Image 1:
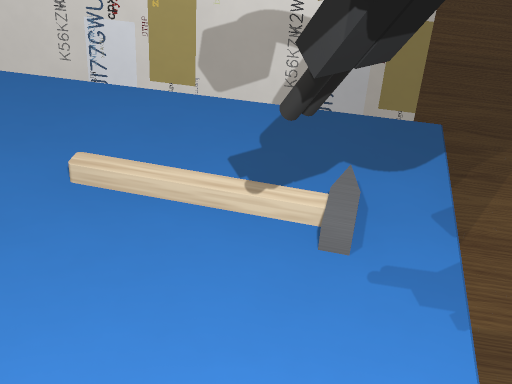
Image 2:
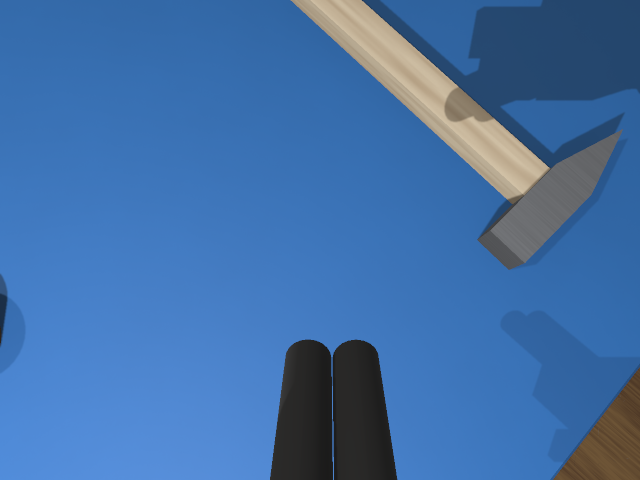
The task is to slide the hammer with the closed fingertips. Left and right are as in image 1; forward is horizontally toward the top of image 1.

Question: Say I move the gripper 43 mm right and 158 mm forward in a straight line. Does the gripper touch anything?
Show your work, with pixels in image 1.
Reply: Path of the gripper's tip: (297, 109) to (348, 9)
Height above the table: 166 mm to 166 mm
Nothing is in the way.
Answer: No.
